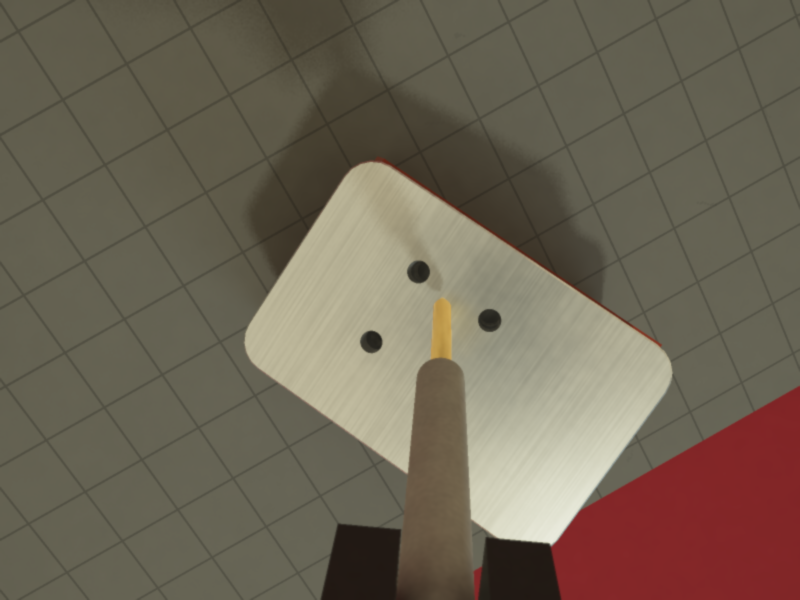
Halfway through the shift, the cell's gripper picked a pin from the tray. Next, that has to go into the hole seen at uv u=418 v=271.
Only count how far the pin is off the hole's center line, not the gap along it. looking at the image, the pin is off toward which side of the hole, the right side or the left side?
the right side

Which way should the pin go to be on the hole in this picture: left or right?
left

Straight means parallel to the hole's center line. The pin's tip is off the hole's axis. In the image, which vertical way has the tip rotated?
Up

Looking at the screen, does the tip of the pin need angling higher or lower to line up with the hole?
Lower

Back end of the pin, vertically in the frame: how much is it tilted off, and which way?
16.9°, down

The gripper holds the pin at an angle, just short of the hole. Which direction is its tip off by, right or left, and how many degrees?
Left, 3.5 degrees

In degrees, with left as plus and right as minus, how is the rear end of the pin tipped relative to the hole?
-3.5°

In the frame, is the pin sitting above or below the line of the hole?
Below

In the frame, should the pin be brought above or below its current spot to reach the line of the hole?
Above
